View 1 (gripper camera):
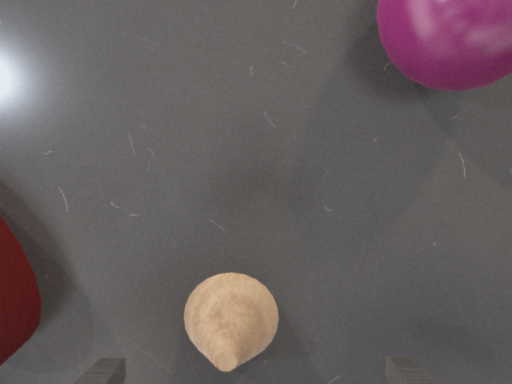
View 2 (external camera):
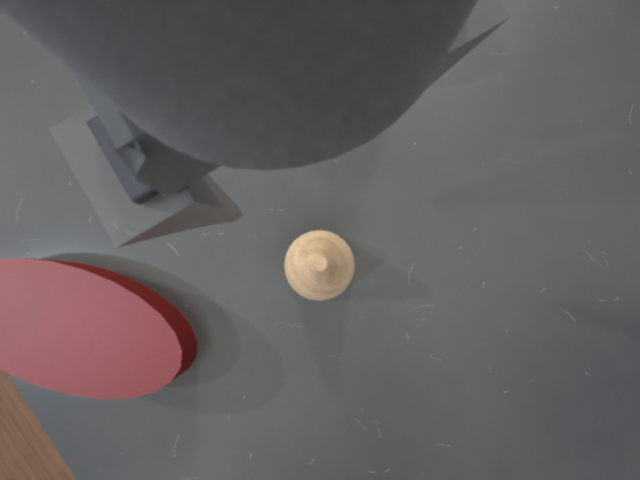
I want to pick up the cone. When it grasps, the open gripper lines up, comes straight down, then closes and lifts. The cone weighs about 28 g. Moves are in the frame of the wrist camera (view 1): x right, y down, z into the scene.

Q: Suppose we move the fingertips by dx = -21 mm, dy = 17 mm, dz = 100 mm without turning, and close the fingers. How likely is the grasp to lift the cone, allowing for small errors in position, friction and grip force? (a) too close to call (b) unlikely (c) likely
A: b

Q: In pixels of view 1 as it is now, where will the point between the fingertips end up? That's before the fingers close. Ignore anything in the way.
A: (215, 319)
